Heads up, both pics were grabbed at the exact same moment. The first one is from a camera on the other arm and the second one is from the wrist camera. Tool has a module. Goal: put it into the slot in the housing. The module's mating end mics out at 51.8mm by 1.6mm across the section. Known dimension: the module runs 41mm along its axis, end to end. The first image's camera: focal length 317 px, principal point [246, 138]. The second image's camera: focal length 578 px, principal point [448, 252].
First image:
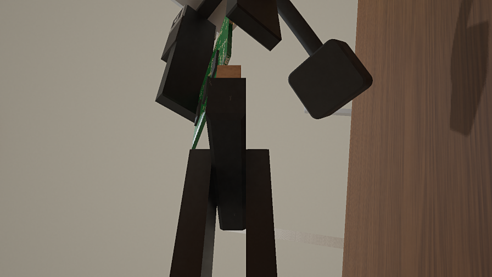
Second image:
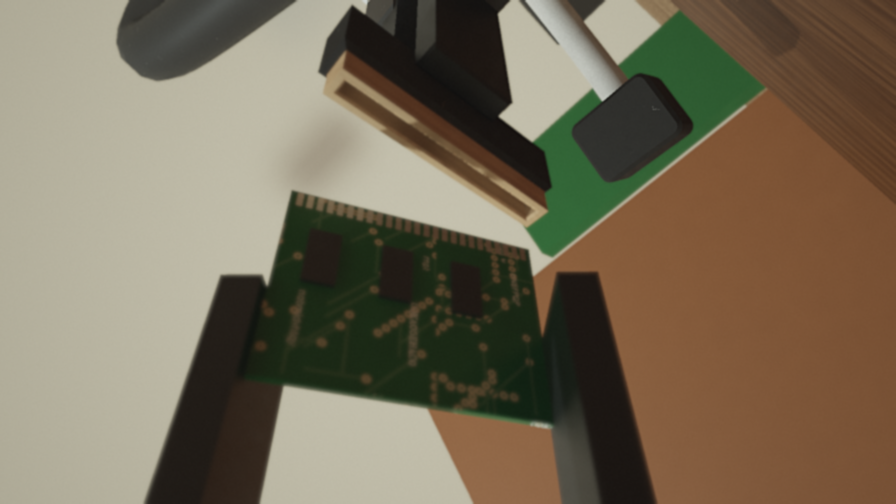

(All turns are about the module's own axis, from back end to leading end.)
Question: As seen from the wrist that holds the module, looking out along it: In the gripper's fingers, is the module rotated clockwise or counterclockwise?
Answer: Clockwise
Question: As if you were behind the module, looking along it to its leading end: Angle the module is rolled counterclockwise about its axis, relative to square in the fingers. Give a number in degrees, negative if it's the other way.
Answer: -20
